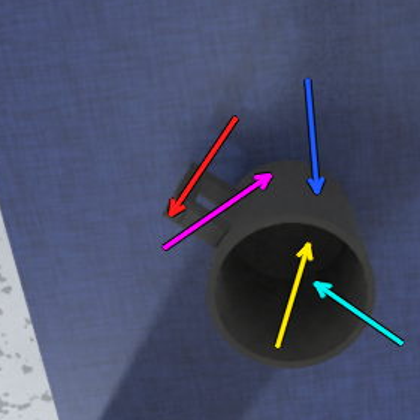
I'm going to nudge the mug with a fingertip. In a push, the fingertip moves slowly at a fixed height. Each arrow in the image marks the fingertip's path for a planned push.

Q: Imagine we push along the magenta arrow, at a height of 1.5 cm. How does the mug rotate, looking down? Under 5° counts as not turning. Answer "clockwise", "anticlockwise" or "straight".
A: clockwise

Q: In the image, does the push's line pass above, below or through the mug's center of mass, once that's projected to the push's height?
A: Above it

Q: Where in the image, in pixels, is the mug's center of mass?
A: (279, 242)
